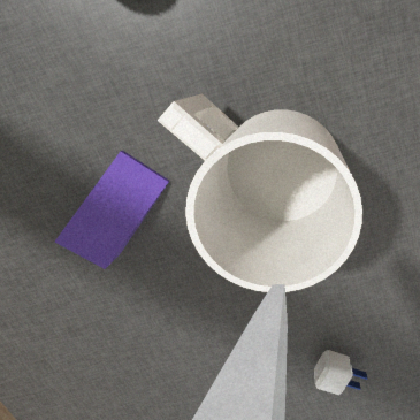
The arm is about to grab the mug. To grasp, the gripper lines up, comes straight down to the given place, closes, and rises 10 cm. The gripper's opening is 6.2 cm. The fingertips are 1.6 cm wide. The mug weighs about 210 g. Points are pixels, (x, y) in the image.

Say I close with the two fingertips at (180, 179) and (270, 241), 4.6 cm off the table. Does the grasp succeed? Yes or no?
No
